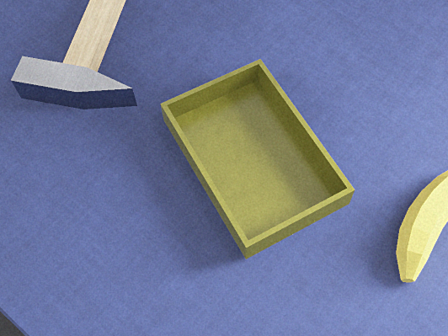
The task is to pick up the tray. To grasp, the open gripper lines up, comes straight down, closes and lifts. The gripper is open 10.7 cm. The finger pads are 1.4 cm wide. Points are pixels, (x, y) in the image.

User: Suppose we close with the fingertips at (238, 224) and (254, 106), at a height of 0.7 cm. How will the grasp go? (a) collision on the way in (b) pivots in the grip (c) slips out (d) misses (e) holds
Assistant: a
